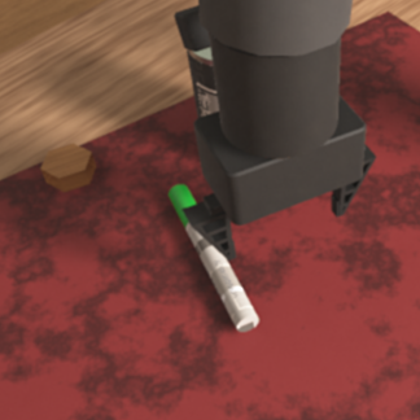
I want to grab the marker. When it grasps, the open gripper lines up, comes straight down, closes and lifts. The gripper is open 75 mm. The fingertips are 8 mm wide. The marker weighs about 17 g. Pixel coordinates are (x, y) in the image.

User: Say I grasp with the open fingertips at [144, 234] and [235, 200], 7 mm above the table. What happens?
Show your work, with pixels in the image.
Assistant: Way in: clear.
The fingers overlap it by 9 mm from their tips.
Width at the pads: 15 mm
Once gripped, the pads press on it head-on.
Weight: about 17 g
Center of mass: [210, 252], 41 mm horizontally from the middle of where it's gripped
The pads can hold that.
Answer: It's held firmly, and lifts cleanly.
